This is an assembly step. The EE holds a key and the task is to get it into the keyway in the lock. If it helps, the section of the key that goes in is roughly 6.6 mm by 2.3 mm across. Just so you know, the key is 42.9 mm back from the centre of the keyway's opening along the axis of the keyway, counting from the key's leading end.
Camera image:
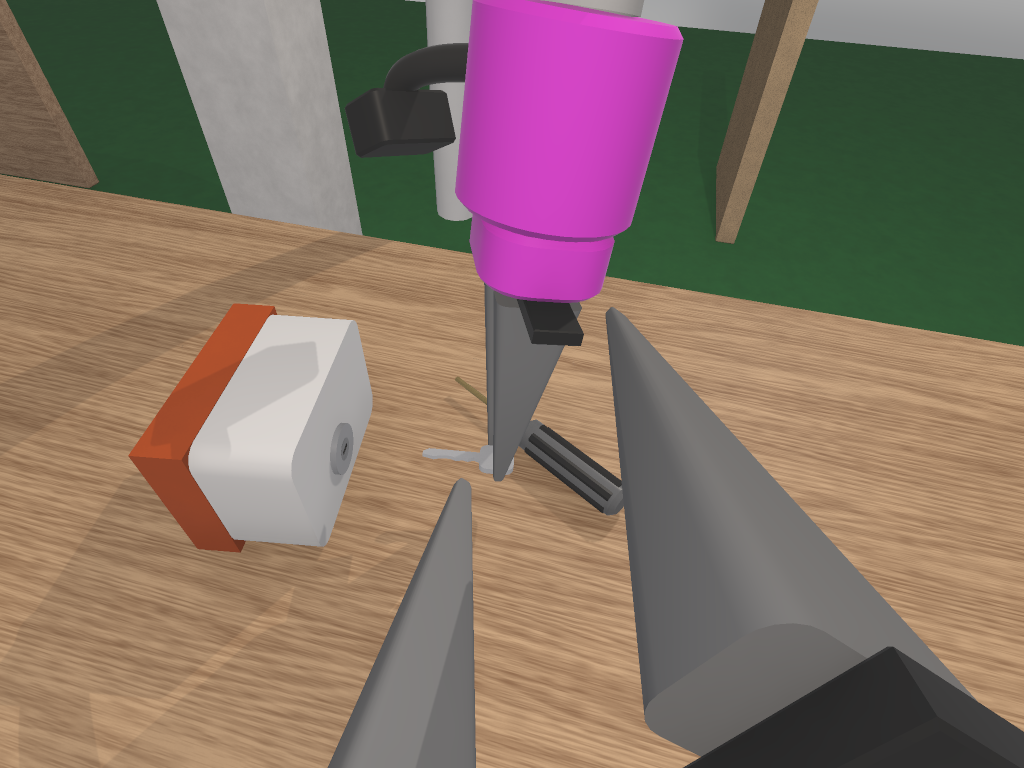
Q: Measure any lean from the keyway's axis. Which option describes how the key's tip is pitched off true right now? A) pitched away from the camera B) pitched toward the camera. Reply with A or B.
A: B
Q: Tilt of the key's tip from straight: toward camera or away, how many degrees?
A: Toward, 5°
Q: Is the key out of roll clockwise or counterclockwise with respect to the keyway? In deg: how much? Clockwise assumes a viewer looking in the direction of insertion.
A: Can't tell exactly from this view: somewhere between 42 degrees clockwise and 4 degrees clockwise. I'd look again from closer, or from another side.
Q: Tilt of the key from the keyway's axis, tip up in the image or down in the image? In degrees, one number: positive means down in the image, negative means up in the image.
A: 0
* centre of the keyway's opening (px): [345, 448]
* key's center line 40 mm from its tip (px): [496, 459]
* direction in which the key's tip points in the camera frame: [-0.99, -0.09, -0.06]
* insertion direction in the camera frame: [-1.00, -0.07, 0.03]
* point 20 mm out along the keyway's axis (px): [381, 451]
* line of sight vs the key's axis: 85 degrees
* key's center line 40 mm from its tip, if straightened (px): [496, 459]
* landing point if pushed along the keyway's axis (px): [343, 447]
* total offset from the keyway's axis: 2.4 mm
